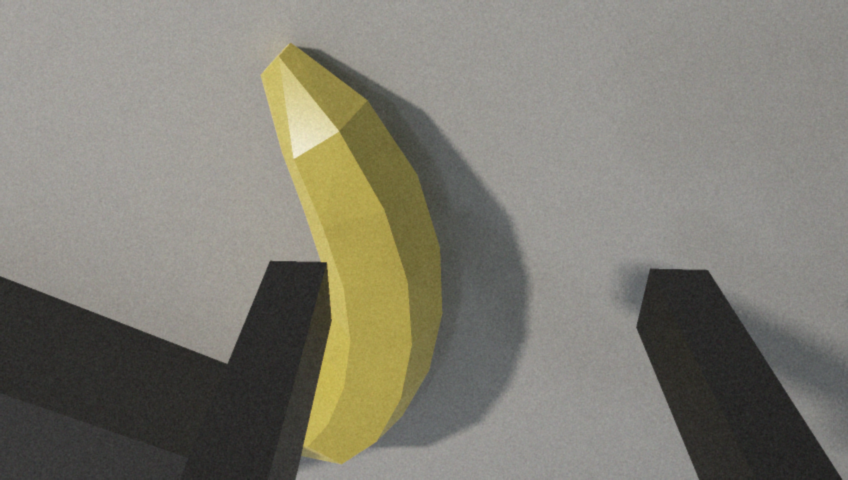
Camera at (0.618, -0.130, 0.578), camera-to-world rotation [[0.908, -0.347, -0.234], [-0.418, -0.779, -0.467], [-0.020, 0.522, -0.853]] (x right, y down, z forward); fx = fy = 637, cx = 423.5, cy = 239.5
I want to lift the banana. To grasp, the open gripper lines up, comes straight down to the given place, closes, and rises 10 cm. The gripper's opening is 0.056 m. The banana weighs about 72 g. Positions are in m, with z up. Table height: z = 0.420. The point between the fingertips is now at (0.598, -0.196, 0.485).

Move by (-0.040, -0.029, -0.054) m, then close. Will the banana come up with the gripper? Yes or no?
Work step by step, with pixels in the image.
Open fingertips: (287, 300) and (481, 304)
Their height above the table: 0.011 m
Way in: clear.
The fingers overlap it by 0.017 m from their tips.
Width at the pads: 0.033 m
Once gripped, the pads press on it about 5° from head-on.
Weight: about 72 g
Center of mass: (361, 306), 0.006 m horizontally from the middle of where it's gripped
The pads can hold that.
Answer: Yes
